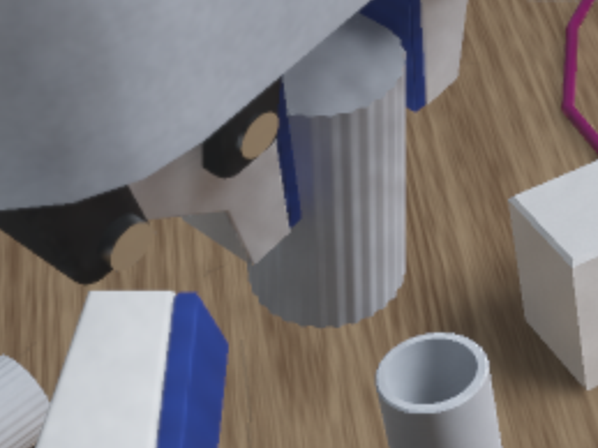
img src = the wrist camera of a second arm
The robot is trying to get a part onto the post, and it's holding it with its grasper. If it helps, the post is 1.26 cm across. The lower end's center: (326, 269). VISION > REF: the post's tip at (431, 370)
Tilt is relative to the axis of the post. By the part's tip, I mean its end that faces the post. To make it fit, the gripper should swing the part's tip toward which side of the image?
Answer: Right

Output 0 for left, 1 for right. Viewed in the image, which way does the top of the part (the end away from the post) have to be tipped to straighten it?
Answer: 0

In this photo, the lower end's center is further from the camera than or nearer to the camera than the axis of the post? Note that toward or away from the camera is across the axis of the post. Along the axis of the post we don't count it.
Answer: Further

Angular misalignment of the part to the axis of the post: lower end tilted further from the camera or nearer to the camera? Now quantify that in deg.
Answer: 8 deg further

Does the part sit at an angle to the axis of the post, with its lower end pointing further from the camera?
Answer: Yes

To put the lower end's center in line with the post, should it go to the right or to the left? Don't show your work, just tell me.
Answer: Right

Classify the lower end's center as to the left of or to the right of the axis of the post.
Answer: Left

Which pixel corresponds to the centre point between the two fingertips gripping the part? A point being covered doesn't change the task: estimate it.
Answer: (325, 144)

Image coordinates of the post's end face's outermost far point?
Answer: (422, 333)

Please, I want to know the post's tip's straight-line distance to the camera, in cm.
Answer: 19.3 cm

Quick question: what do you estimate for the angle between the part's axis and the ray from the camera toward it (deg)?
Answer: 43

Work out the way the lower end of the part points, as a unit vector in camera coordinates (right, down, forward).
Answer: [-0.08, 0.74, 0.66]

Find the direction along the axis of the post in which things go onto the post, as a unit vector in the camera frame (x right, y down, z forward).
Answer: [0.08, 0.81, 0.58]

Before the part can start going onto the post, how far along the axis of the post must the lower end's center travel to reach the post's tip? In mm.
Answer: 11.6 mm

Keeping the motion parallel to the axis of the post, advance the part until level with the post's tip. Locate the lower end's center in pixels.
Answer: (344, 347)

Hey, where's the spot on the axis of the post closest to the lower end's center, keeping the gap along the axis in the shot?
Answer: (416, 291)

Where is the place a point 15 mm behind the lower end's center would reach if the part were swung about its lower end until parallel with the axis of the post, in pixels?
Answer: (301, 159)
